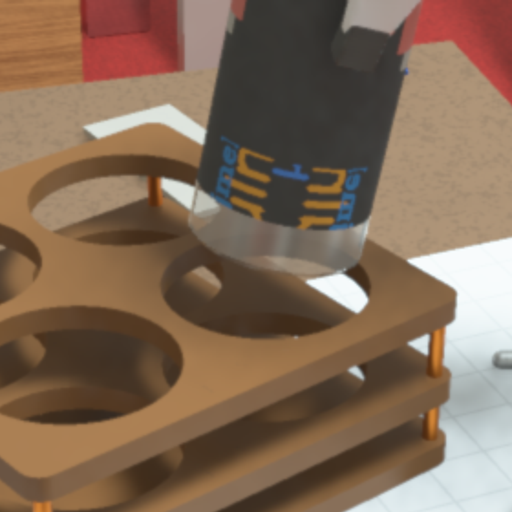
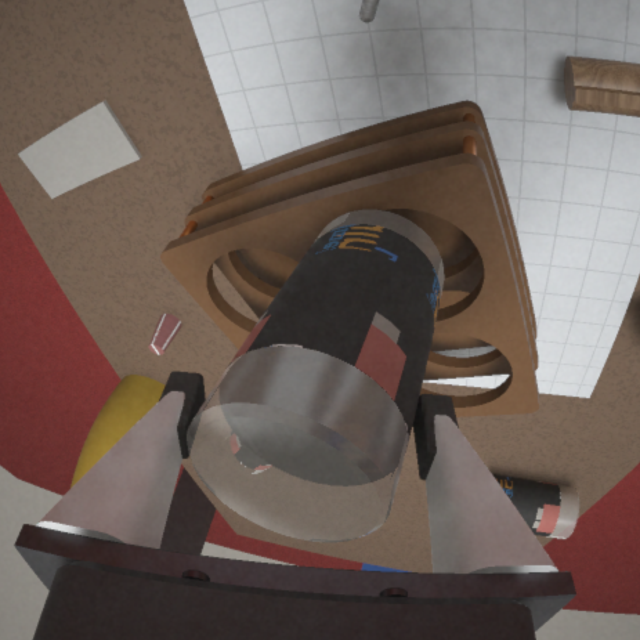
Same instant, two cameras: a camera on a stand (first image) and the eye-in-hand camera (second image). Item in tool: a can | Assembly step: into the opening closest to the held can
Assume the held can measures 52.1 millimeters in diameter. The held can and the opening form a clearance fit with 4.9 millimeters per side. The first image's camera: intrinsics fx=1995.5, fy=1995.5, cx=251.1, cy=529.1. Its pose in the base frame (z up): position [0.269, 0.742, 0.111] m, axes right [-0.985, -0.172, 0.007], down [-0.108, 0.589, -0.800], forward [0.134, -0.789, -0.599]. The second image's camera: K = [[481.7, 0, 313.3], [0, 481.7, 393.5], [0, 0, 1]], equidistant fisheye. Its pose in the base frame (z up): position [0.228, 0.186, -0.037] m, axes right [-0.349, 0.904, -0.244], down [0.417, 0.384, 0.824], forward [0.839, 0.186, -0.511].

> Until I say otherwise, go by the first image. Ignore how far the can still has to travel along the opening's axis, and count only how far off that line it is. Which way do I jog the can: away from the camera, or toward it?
toward
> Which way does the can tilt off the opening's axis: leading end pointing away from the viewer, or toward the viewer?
Toward
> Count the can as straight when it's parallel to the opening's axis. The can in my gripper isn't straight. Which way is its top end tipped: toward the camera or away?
Away from the camera.
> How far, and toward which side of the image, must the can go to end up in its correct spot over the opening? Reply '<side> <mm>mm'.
left 2.2mm
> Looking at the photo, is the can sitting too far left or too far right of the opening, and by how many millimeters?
Too far right, 2.2 mm
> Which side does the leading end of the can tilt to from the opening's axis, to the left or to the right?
Left
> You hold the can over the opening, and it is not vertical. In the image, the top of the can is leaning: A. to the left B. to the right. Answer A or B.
B
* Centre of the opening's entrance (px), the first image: (265, 284)
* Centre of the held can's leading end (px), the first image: (273, 242)
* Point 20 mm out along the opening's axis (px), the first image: (266, 223)
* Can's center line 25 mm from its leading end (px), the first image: (291, 163)
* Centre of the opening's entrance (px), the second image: (407, 271)
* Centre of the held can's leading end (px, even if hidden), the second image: (377, 269)
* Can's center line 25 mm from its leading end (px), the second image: (362, 303)
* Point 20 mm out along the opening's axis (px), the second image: (401, 307)
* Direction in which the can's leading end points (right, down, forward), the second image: [0.31, -0.68, 0.67]
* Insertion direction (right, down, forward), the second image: [0.24, -0.82, 0.51]
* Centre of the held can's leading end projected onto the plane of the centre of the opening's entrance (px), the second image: (380, 257)
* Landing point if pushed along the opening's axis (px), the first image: (273, 263)
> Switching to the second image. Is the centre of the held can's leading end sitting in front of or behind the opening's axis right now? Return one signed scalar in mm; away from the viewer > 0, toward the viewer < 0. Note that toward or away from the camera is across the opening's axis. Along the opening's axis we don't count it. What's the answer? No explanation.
-4.5
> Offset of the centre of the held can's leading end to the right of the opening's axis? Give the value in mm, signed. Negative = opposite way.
-11.8
